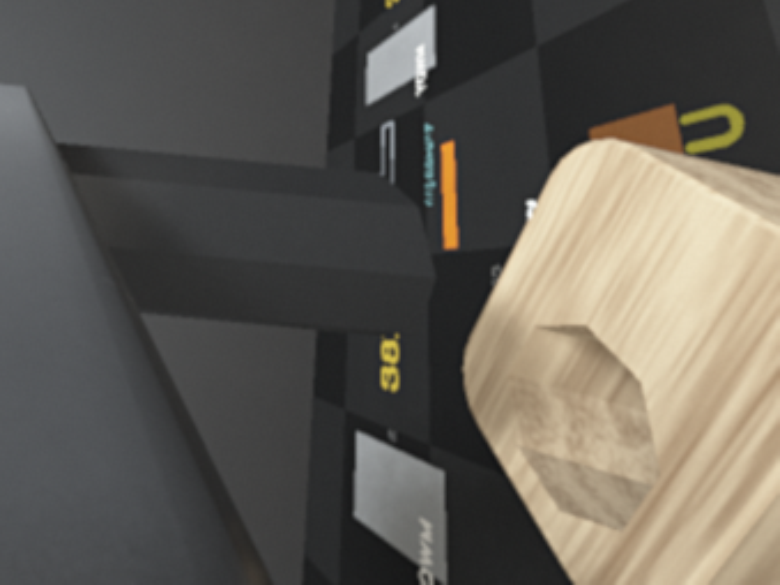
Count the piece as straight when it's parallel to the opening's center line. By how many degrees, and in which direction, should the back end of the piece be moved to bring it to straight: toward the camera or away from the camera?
5.4°, away from the camera

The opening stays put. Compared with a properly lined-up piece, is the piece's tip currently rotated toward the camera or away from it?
The tip is rotated 5.4° away from the camera.

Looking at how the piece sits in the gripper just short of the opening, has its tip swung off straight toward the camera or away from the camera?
Its tip has swung 5.4° away from the camera.

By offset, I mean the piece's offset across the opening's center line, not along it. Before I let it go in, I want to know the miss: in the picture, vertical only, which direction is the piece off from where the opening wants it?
Up

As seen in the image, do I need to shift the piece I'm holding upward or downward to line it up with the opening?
downward

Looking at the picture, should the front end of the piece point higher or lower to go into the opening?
lower

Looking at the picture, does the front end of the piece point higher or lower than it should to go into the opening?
higher

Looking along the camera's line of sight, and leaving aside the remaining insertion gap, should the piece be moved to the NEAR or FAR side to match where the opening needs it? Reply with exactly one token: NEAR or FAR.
FAR

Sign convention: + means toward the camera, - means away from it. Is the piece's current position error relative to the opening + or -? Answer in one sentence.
The error is +.

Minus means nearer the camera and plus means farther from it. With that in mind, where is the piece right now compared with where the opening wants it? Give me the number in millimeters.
-8.6 mm
